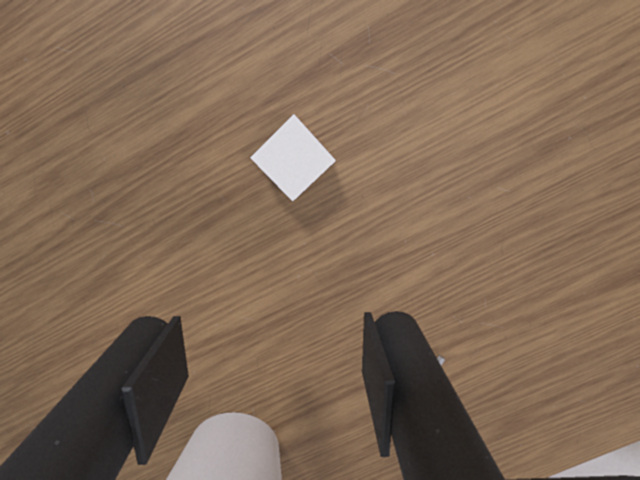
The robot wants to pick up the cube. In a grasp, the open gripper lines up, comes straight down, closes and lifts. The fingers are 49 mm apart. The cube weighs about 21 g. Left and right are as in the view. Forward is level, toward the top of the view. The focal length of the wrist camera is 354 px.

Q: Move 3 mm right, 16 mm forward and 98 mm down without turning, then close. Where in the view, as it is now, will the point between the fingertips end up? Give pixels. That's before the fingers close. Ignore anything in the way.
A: (294, 210)

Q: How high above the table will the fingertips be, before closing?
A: 17 mm

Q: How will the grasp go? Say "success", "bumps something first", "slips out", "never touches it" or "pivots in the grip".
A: slips out

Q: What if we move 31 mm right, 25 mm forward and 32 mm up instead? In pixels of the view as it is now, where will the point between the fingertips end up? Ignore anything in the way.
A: (435, 323)

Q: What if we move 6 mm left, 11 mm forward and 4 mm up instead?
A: (246, 316)

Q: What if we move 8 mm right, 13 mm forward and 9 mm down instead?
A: (302, 286)
